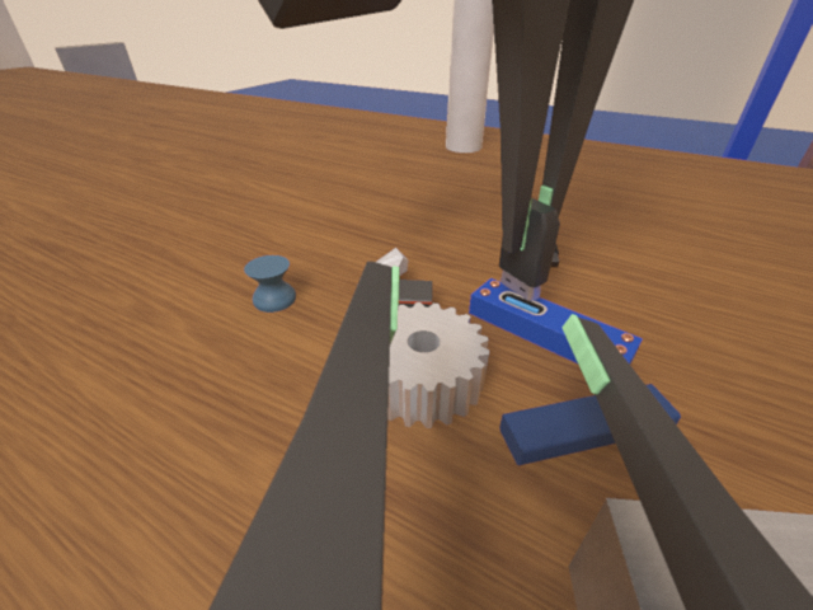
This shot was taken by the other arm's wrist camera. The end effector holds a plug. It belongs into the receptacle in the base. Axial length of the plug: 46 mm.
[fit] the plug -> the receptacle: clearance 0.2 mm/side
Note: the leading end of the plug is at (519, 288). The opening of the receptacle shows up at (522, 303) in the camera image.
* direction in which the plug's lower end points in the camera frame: [0.04, 0.77, 0.64]
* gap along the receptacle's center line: 7.4 mm
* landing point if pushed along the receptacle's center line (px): (517, 300)
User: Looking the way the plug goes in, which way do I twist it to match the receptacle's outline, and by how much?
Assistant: Counterclockwise, 15.6°
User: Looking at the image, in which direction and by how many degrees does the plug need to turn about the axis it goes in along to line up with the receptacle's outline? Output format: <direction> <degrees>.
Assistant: counterclockwise 15.6
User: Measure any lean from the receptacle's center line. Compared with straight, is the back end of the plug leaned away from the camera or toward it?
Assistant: Toward the camera
